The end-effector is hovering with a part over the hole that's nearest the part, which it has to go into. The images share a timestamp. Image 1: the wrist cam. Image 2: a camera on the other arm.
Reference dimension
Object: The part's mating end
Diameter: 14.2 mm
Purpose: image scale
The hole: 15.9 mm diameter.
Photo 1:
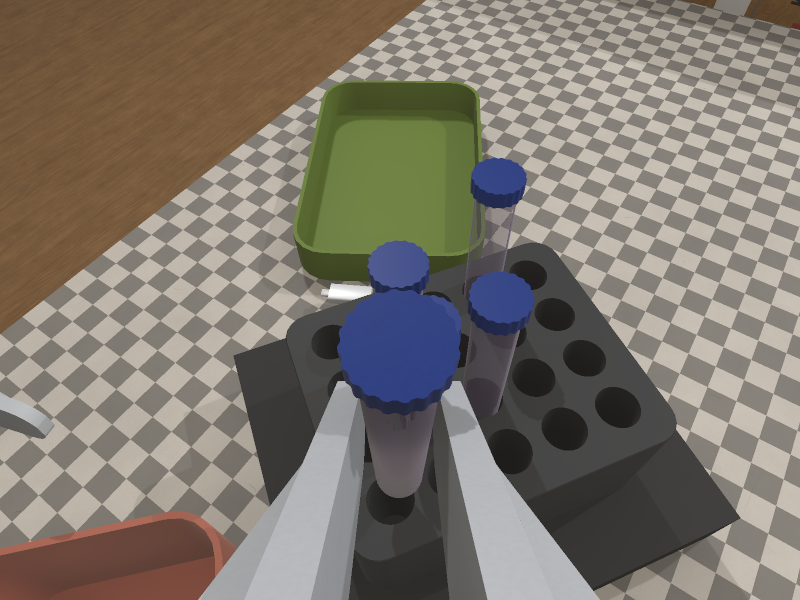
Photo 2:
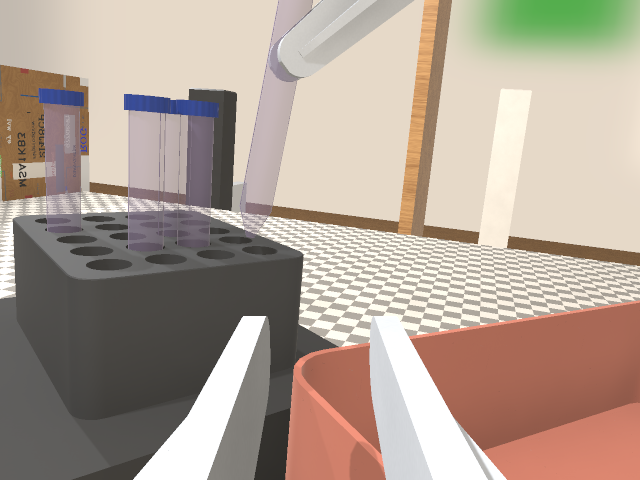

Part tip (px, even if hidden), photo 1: (399, 480)
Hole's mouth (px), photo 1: (390, 499)
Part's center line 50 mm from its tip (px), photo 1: (399, 444)
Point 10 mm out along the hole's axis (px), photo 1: (389, 489)
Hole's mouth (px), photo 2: (260, 250)
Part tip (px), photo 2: (250, 236)
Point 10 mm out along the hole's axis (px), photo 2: (261, 228)
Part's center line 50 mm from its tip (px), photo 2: (271, 124)
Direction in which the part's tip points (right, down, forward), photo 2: [-0.21, 0.97, 0.14]
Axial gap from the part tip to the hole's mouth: 5.4 mm
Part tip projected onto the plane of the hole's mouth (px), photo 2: (249, 248)
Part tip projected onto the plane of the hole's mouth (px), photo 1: (399, 486)
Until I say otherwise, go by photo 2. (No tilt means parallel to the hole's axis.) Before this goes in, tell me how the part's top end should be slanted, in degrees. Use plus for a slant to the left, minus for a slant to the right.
+8°
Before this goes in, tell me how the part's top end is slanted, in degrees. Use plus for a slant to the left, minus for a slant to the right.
-8°
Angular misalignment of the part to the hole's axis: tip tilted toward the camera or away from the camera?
Toward
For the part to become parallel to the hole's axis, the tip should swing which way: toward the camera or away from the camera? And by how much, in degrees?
Away, 3°
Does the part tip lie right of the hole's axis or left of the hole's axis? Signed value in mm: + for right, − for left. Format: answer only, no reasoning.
-4.7
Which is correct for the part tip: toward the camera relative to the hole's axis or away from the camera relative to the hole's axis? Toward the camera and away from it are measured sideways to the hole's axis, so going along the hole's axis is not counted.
Away
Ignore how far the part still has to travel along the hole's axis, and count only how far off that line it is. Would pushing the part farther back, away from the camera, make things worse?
Yes
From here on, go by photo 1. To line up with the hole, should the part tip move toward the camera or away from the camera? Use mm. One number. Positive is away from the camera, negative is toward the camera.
-3.8
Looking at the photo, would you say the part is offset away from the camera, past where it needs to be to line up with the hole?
Yes
